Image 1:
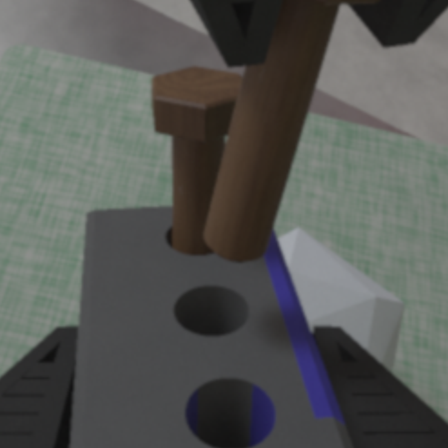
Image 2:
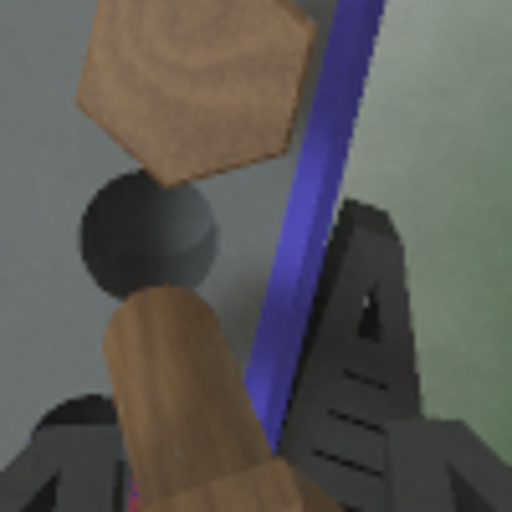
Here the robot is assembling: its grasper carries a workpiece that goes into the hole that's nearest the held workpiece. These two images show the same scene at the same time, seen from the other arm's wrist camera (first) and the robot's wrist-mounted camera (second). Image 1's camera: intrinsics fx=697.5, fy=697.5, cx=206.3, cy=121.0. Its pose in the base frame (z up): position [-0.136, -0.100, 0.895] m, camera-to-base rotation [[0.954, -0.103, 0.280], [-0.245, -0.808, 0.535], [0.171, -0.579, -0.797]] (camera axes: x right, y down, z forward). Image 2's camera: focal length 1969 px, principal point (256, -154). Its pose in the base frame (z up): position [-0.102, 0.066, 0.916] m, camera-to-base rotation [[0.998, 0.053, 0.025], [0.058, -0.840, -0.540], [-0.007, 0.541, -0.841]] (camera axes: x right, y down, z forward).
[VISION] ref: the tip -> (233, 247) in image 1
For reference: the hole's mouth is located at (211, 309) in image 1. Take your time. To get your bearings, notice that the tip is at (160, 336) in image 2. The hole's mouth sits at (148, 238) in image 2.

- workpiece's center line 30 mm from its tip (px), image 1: (281, 72)
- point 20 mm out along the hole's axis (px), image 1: (213, 209)
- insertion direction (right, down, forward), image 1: [-0.01, 0.90, 0.43]
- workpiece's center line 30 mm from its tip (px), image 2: (214, 501)
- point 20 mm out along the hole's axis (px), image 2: (137, 299)
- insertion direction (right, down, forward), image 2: [-0.01, -0.05, 1.00]
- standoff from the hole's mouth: 15 mm
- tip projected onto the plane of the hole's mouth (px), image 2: (167, 286)
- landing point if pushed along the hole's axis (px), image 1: (231, 324)

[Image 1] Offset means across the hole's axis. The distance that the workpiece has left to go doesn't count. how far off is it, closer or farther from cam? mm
closer, 3 mm

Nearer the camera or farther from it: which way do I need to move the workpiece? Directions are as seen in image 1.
Farther from it.

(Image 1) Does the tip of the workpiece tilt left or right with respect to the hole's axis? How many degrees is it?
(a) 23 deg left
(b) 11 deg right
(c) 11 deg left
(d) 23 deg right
c

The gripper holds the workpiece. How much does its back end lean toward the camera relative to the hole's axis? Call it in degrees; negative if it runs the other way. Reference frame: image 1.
1

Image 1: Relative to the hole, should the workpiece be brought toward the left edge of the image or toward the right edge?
It should be brought toward the left edge.

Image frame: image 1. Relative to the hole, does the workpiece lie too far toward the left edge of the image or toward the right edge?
It lies too far toward the right edge.
